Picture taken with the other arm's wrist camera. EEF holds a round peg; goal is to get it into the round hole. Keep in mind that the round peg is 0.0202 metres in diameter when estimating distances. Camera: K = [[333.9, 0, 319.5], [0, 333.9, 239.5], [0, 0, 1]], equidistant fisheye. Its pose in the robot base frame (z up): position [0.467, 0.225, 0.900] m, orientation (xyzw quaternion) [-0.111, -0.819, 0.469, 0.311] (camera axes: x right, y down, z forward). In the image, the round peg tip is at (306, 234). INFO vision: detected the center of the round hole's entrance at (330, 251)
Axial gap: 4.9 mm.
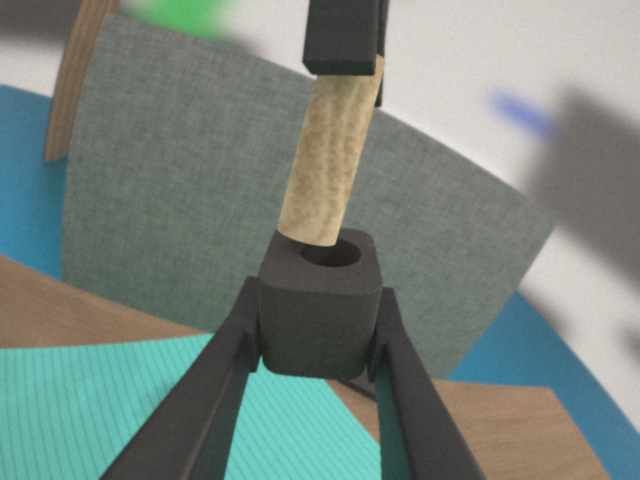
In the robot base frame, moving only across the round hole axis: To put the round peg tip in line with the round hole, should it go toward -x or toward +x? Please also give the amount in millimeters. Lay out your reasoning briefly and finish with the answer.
Move to the right ≈ 8.3 mm, along [-0.79, 0.51, 0.34]
Move further from the camera ≈ -1.3 mm, along [-0.53, -0.85, 0.05]
x: 8.3 × -0.79 + -1.3 × -0.53 = -5.9 mm
Answer: -x, 5.9 mm

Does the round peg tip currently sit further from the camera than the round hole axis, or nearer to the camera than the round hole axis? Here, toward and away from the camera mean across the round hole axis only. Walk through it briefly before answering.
Leading end at (306, 234), round hole at (330, 251)
Gap along the axis ≈ 4.9 mm
Pushed straight in, it lands at (305, 247)
Its miss has a component of 1.8 px further from the camera
Scale that way ≈ 1.36 px/mm
Offset = 1.8 / 1.36 = 1.3 mm
Answer: further

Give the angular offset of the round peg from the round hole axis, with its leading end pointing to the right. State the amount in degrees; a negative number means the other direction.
-11

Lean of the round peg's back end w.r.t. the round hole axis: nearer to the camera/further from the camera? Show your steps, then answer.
If it were straight, the round peg would be seen about 65° from end-on
It's seen about 75° from end-on
Its back end leans 75 - 65 = 10° further from the camera, so its leading end points nearer to the camera
Answer: further

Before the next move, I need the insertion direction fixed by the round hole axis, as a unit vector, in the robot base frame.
[-0.31, 0.14, -0.94]

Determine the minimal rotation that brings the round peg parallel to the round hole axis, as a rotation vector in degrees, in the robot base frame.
[-3, 15, 3]

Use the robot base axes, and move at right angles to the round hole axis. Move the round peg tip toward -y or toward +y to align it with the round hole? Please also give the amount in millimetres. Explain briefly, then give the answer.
Move to the right ≈ 8.3 mm, along [-0.79, 0.51, 0.34]
Move further from the camera ≈ -1.3 mm, along [-0.53, -0.85, 0.05]
y: 8.3 × 0.51 + -1.3 × -0.85 = 5.3 mm
Answer: +y, 5.3 mm
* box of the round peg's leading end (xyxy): [277, 224, 335, 245]
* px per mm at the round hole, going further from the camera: 1.4
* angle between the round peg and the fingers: 13 degrees
